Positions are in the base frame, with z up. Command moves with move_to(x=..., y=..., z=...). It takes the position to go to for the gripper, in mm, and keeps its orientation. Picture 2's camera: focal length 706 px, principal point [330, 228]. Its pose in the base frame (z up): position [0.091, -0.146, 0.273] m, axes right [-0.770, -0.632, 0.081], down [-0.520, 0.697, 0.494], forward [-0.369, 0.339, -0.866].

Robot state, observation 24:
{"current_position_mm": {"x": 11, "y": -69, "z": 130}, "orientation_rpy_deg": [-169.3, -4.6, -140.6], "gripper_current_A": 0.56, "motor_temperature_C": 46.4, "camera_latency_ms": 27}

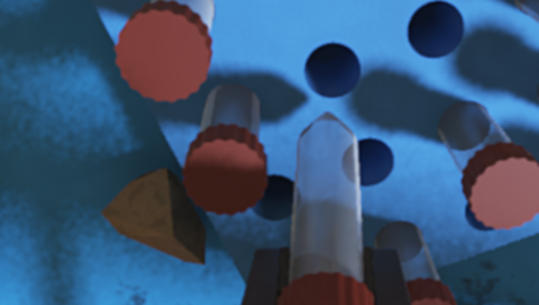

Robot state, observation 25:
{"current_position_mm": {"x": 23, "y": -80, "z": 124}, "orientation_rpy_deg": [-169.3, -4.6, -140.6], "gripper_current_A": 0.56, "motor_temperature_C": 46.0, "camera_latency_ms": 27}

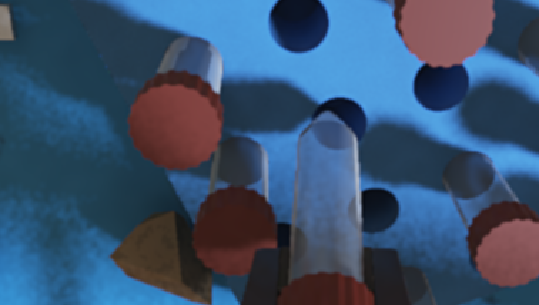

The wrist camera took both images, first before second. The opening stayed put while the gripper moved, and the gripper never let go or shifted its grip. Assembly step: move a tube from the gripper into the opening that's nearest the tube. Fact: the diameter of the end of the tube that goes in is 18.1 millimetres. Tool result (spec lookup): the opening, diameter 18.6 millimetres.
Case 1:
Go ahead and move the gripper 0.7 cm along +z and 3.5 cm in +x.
move_to(x=58, y=-80, z=131)

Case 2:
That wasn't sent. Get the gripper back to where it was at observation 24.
move_to(x=11, y=-69, z=130)

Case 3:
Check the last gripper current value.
0.56 A

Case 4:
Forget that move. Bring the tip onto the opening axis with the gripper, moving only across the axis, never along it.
move_to(x=17, y=-79, z=124)
